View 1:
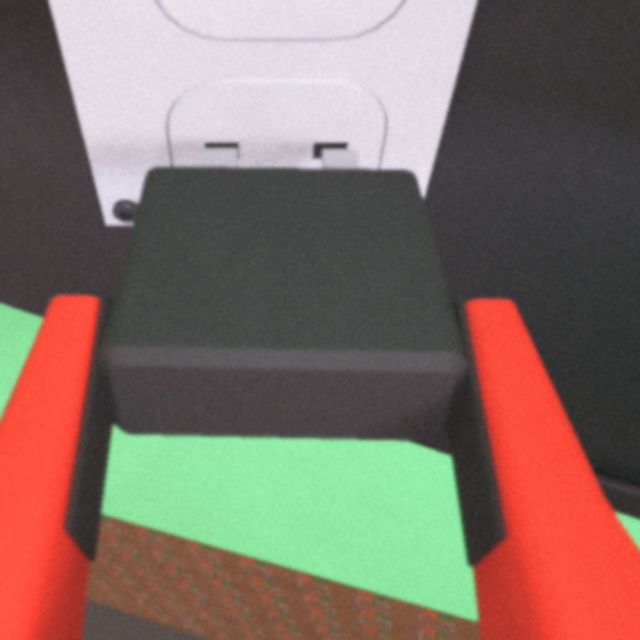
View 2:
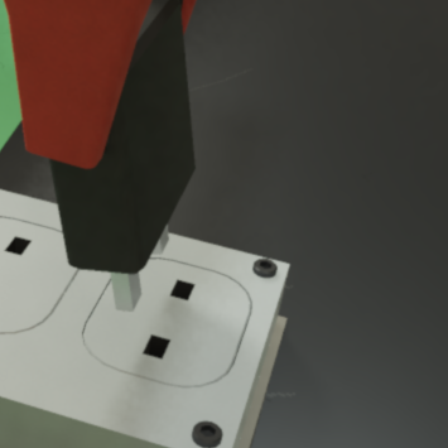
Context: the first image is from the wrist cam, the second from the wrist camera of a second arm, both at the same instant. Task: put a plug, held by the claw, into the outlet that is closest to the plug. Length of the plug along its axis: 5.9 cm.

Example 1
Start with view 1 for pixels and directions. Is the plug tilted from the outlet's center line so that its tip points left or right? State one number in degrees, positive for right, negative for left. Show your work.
Tip at [279, 156]
50 mm back along its center line: [280, 352]
If it were straight, that would be at [285, 396]
The difference has a component of 4.3 px left
At about 7.19 px/mm, that's 4.3 / 7.19 = 0.6 mm
Its rear end leans asin(0.6 / 50) = 1° that way, so its tip points right
Answer: +1
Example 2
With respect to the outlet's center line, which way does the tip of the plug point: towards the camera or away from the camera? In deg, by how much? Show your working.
If it were straight, the plug would be seen about 43° from end-on
It's seen about 31° from end-on
Its rear end leans 43 - 31 = 12° towards the camera, so its tip points away from the camera
Answer: away, 12°
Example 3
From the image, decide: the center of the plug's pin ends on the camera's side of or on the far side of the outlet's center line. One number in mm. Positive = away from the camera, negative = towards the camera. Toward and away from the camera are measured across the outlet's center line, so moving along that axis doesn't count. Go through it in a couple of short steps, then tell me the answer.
View 1: tip at [279, 156], outlet at [275, 150]
View 2: tip at [144, 274], outlet at [170, 317]
Let g be the gap along the axis, d the offset away from view 1's camera, and s the offset to the right in view 1
s ≈ 0.7 mm
In view 1 it looks 1.1 mm out along the axis: 0.68 g + 0.74 d = 1.1
In view 2 it looks -7.3 mm across the axis (right is positive): 0.99 d + 0.15 s = -7.3
Solving: g = 9.8 mm, d = -7.5 mm
Answer: -7.5
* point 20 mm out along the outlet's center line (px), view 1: [277, 224]
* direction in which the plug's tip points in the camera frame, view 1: [0.03, -0.66, 0.75]
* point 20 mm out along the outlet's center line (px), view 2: [180, 248]
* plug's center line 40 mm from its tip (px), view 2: [123, 117]
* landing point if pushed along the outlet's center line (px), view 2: [140, 307]
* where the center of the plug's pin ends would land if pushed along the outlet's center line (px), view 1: [278, 121]
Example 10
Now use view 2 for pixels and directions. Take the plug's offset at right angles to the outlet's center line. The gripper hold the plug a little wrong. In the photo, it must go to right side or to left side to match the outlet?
Right side
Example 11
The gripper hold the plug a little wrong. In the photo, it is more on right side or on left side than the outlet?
Left side
